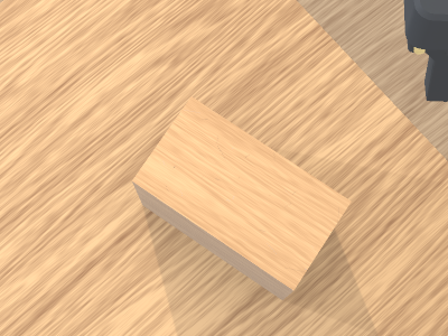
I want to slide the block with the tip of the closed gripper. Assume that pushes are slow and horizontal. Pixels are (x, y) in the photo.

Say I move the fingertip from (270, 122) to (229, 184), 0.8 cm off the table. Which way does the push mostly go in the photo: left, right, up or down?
down

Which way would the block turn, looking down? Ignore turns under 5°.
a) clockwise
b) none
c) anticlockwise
c
